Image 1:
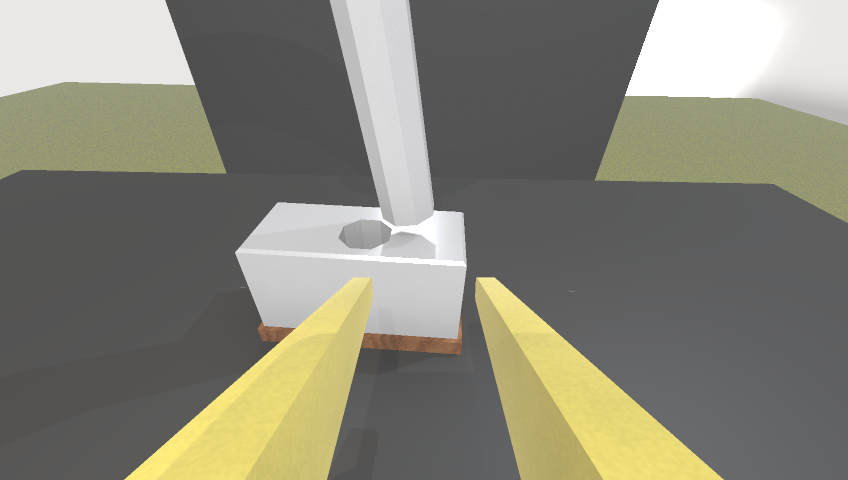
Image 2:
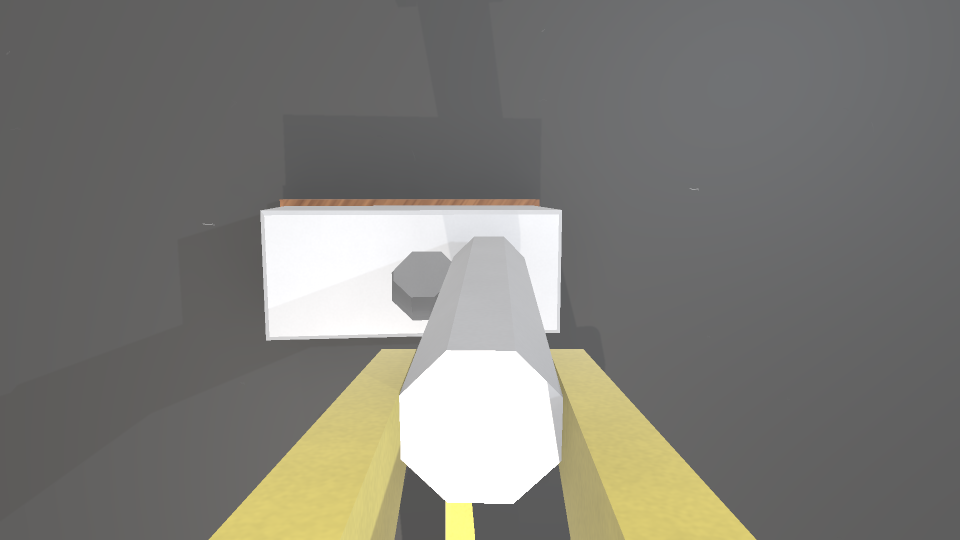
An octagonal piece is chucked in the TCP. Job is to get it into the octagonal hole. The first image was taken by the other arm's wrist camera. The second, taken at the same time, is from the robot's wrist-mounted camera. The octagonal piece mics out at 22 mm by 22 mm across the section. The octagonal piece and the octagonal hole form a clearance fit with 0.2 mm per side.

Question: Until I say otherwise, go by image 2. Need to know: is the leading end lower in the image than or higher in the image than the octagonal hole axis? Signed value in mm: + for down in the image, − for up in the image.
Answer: -5.7
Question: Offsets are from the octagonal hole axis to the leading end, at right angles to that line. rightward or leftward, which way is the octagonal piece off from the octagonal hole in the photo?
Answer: rightward
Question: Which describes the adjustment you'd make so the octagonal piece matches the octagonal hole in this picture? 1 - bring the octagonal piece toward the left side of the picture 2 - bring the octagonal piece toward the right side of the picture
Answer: 1
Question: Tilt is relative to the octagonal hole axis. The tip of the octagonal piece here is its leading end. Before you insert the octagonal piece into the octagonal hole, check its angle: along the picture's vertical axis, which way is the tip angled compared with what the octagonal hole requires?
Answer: Up
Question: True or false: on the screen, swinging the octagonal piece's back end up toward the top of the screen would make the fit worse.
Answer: False
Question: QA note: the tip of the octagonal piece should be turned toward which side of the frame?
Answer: Left
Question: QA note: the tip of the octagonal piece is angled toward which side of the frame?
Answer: Right
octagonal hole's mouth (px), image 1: (365, 233)
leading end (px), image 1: (408, 211)
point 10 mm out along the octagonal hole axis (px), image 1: (363, 214)
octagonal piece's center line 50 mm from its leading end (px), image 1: (387, 92)
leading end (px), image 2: (488, 271)
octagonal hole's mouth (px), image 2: (426, 286)
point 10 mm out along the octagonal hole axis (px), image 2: (428, 291)
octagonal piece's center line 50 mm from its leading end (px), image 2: (486, 310)
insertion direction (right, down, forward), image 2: [-0.12, -0.14, 0.98]
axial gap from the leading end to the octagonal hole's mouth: 9.4 mm
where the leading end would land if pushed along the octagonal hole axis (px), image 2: (484, 267)
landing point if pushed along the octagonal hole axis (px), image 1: (408, 228)
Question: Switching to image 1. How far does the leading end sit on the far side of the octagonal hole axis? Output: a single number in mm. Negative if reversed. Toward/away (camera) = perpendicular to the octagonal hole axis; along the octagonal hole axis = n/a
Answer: 2.2
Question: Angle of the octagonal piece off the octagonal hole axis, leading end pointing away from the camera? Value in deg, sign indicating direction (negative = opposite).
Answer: 1
